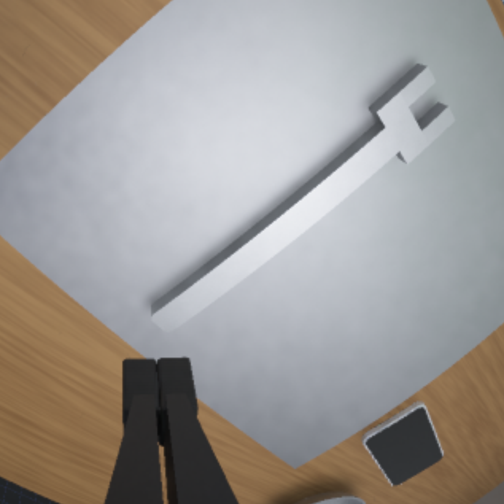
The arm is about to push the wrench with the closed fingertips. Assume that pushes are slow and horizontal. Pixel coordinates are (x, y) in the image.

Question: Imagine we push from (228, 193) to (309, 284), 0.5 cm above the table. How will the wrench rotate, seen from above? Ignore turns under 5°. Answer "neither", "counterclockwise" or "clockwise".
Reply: counterclockwise
